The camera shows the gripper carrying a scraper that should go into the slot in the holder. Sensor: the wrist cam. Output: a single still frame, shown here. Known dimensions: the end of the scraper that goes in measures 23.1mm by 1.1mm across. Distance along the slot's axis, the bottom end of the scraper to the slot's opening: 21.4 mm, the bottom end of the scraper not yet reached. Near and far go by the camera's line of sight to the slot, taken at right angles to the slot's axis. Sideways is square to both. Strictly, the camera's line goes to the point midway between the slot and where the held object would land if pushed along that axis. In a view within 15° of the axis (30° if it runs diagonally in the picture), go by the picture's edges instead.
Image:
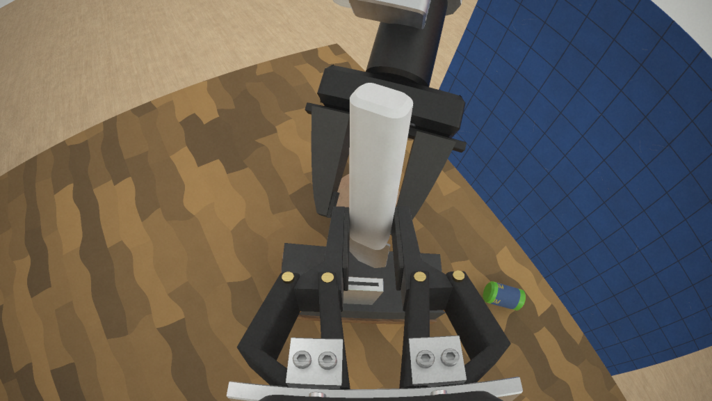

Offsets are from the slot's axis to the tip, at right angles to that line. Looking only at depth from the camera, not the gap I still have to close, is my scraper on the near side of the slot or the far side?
It's on the far side.
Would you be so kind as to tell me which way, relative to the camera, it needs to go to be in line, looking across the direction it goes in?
Toward the camera
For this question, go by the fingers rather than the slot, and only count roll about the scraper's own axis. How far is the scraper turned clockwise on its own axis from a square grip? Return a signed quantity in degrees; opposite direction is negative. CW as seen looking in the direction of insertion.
27
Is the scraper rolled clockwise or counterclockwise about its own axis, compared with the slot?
clockwise
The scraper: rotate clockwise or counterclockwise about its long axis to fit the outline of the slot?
counterclockwise
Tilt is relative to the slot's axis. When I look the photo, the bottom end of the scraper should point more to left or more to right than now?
left
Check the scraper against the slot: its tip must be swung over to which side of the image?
Left
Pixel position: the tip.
(366, 264)
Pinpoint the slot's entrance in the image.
(360, 283)
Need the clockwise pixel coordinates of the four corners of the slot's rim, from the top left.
(341, 280), (378, 282), (378, 286), (341, 284)
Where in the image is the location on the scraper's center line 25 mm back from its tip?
(368, 243)
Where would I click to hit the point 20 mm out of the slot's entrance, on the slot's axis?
(366, 273)
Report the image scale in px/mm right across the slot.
1.6
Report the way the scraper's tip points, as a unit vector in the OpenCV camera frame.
[-0.02, 0.59, 0.81]
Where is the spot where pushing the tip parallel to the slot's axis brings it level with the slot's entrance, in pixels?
(360, 275)
